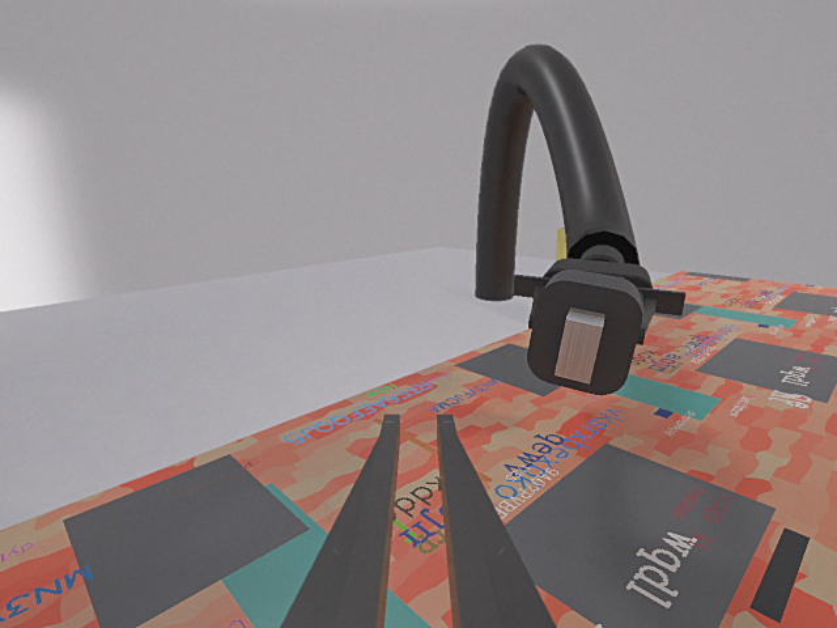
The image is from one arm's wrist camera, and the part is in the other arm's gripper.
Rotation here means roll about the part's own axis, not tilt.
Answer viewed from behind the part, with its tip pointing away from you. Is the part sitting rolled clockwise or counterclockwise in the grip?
counterclockwise
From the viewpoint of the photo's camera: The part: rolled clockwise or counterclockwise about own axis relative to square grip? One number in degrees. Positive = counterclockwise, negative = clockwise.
-4.5
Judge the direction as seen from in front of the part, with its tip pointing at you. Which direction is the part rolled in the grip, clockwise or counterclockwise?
clockwise
